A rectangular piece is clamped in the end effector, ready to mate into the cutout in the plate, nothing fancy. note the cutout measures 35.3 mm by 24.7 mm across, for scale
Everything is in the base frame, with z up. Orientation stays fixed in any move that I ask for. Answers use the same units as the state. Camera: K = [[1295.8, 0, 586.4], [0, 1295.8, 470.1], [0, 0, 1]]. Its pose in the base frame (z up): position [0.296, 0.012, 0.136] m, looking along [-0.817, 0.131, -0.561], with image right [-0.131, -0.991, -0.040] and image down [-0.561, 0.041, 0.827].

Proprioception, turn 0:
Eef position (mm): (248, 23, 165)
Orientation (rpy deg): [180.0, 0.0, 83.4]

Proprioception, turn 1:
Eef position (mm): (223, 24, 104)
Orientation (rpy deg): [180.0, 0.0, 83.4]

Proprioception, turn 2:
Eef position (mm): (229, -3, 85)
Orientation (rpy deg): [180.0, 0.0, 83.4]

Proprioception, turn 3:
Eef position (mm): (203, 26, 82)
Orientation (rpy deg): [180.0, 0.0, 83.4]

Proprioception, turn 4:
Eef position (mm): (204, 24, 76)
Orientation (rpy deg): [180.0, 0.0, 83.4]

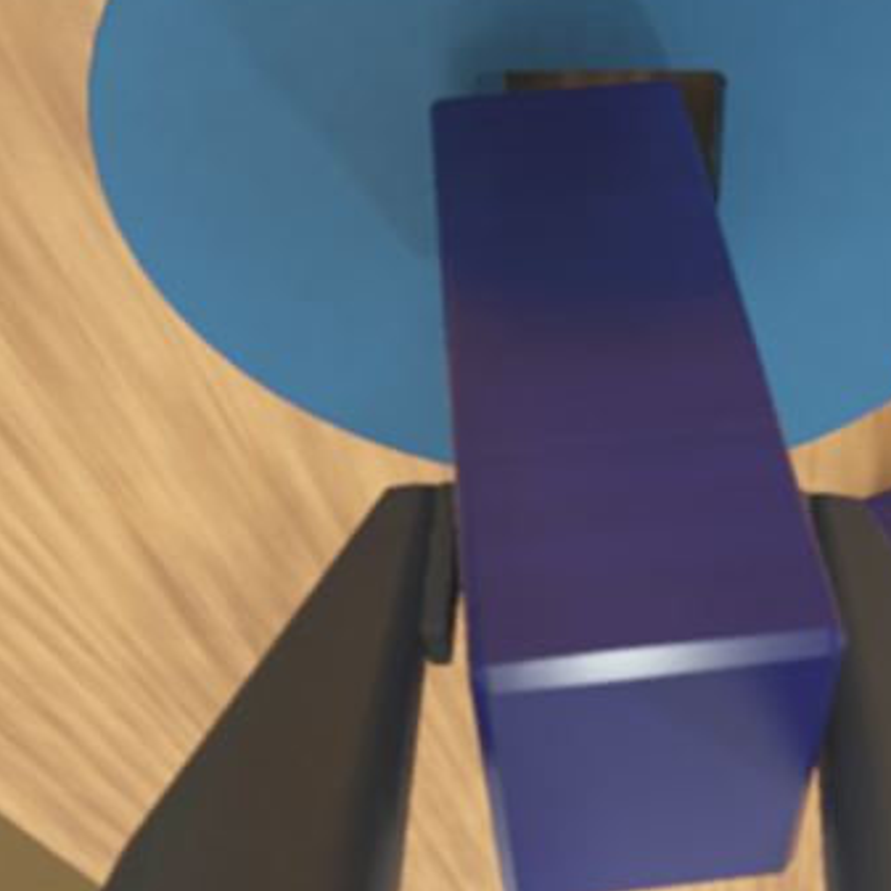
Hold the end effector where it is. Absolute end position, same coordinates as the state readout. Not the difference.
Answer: (204, 24, 76)
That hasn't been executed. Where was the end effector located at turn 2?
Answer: (229, -3, 85)
